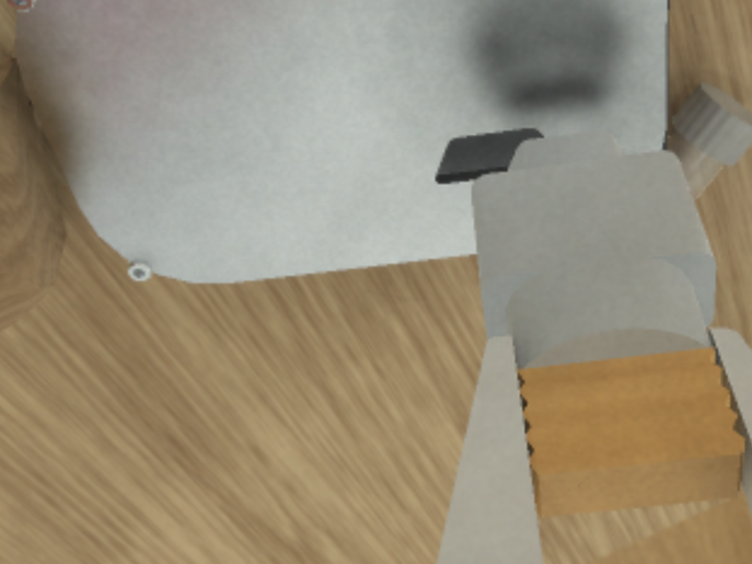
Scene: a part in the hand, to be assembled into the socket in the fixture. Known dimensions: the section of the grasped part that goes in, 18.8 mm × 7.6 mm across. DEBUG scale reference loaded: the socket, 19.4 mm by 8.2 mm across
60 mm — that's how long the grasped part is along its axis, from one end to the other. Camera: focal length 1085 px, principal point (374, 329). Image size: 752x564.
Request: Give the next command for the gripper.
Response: Shift the part 10.0 mm left and 3.5 mm farther from the camera. Then push it straight in.
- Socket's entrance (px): (495, 155)
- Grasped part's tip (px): (565, 156)
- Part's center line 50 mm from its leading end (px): (621, 411)
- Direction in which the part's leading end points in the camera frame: [0.01, -0.67, 0.74]
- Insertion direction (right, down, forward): [0.03, -0.70, 0.72]
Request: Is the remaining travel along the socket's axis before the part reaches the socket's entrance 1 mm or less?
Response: No
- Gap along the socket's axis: 7.8 mm
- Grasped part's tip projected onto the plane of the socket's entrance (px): (559, 125)
